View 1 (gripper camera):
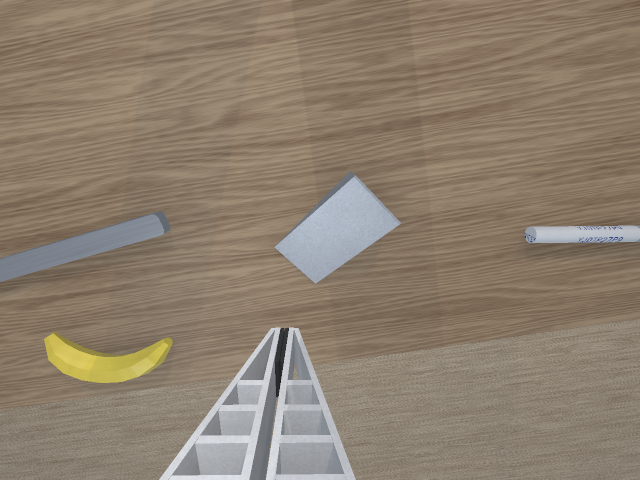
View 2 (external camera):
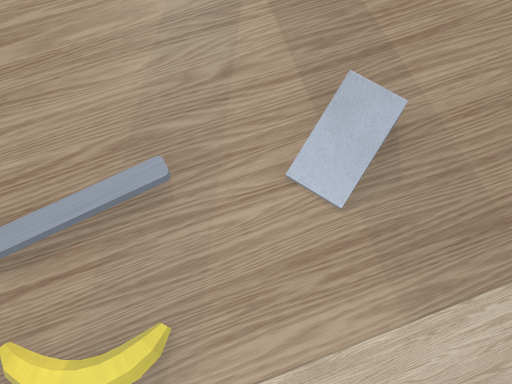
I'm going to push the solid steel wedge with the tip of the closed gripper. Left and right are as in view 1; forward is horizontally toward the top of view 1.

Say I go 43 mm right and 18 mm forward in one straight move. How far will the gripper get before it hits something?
All the way
